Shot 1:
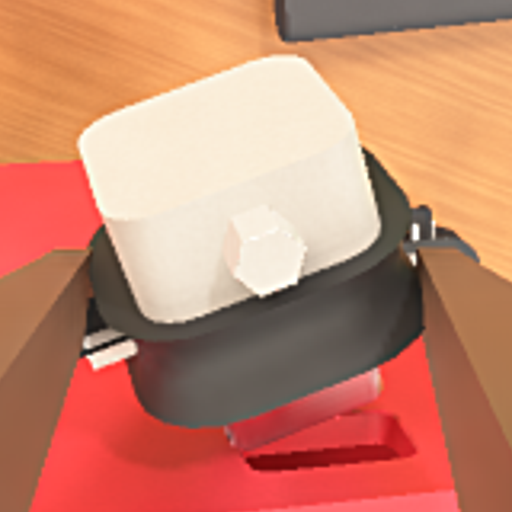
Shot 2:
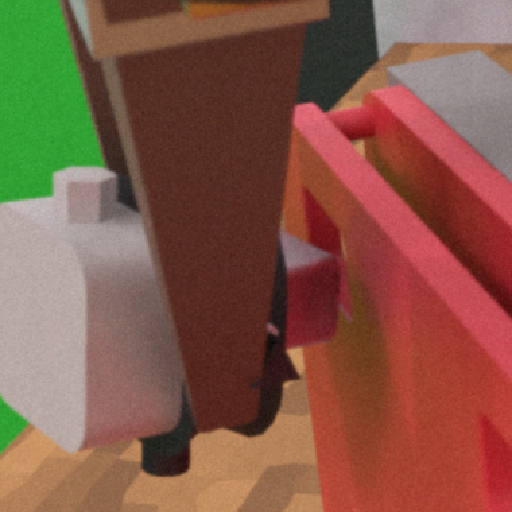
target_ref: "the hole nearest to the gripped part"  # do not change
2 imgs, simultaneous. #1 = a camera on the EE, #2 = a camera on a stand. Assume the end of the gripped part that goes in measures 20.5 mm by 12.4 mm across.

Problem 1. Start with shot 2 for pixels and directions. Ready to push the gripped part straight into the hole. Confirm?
No. Tilt the gripped part's tail end 3° down in the image and 21° away from the camera, pivoting on its tip. Turn it 2° clockwise, as seen from its tail end. Shift the gripped part 3.1 mm up in the image and 1.8 mm away from the camera. Then push it straight in.
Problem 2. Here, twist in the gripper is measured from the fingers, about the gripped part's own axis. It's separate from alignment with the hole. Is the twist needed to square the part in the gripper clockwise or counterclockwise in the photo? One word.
clockwise
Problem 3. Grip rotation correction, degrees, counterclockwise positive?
-16°
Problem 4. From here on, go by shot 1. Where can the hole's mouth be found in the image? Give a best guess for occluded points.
(325, 439)
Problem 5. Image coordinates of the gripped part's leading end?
(299, 399)
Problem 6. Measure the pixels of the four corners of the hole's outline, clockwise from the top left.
(232, 423), (391, 409), (422, 455), (251, 472)
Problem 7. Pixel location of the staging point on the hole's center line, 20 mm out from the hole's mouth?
(326, 292)
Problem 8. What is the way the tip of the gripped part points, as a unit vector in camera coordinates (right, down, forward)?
[0.25, 0.79, 0.55]
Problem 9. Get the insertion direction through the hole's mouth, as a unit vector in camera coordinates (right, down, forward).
[0.00, 0.94, 0.34]
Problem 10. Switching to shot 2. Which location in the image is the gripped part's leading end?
(299, 280)
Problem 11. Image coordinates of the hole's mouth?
(326, 251)
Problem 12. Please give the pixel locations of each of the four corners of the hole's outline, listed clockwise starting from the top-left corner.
(300, 182), (342, 235), (353, 325), (311, 266)
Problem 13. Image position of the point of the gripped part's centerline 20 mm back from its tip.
(173, 302)
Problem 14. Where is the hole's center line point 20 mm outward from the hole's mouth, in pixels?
(188, 282)
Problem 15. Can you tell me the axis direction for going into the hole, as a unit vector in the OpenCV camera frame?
[0.94, -0.20, 0.28]
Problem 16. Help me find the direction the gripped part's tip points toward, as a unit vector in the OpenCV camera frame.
[0.79, -0.11, 0.60]
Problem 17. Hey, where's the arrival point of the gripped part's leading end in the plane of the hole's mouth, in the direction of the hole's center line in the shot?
(333, 272)
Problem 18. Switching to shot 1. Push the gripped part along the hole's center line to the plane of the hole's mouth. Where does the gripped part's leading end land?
(299, 434)
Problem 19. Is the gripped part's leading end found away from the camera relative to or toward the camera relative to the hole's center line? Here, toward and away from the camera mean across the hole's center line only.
Away
